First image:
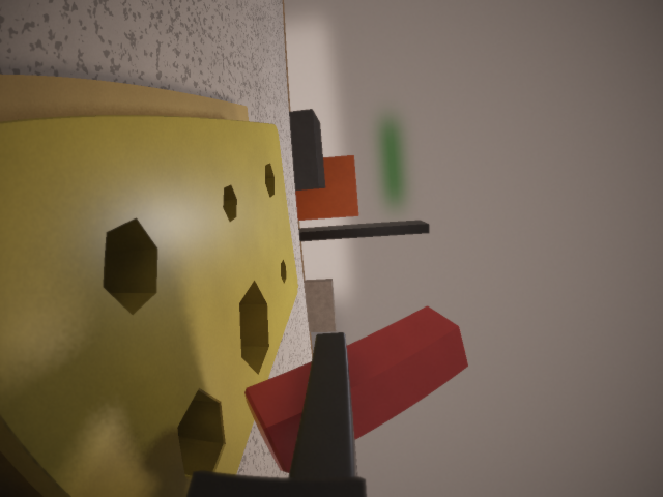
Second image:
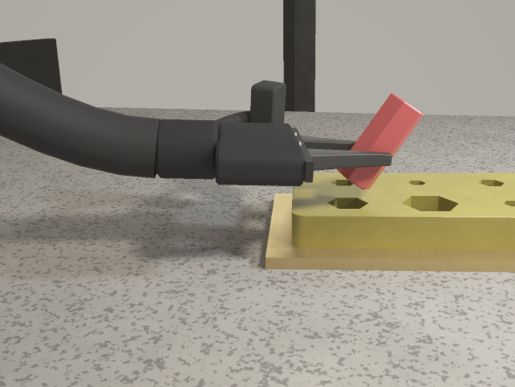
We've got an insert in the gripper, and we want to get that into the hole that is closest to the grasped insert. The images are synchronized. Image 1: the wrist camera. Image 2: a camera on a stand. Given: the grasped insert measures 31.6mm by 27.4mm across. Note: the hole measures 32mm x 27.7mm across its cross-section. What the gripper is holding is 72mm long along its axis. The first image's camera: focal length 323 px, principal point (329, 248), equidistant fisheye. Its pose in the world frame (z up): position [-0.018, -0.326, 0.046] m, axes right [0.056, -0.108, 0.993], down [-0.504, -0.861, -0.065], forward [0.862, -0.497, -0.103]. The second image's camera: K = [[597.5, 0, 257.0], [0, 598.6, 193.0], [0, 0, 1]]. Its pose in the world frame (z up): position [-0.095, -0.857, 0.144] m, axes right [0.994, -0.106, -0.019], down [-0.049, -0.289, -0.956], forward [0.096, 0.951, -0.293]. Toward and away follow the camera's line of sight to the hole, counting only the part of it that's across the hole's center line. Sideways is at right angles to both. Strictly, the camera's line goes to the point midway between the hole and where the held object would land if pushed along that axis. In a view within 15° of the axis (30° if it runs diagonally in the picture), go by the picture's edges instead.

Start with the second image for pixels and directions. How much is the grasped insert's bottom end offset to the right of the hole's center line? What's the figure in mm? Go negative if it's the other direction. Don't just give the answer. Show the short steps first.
Tip at (352, 179), hole at (347, 202)
Gap along the axis ≈ 18.8 mm
Pushed straight in, it lands at (351, 202)
Its miss has a component of 4.0 px to the right
Scale that way ≈ 1.27 px/mm
Offset = 4.0 / 1.27 = 3.1 mm
So: 3.1
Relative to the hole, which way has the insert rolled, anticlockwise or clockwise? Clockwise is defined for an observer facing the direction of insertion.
anticlockwise
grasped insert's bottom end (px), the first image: (262, 434)
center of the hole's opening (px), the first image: (204, 437)
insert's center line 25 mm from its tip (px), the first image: (334, 401)
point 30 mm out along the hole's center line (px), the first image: (298, 446)
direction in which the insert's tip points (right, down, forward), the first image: [-0.86, 0.27, -0.43]
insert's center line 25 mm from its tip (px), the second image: (371, 154)
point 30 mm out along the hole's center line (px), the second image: (348, 166)
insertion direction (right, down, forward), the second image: [0.02, 0.96, 0.29]
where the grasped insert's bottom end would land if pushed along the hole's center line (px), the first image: (207, 428)
